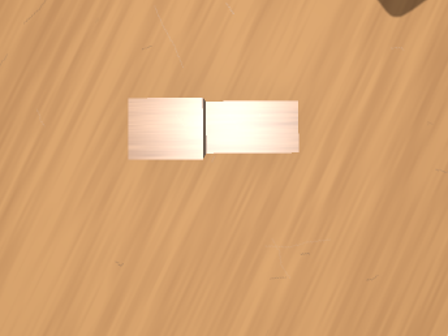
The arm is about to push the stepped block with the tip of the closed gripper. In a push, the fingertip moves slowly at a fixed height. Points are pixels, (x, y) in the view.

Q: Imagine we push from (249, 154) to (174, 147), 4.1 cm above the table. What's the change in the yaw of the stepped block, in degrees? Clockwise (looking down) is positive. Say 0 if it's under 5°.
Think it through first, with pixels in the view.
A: In the view, it goes mostly left.
The center of mass is at (190, 127).
The push's line passes below the center of mass.
Pushing left, below the center of mass, turns it clockwise.
Answer: 20
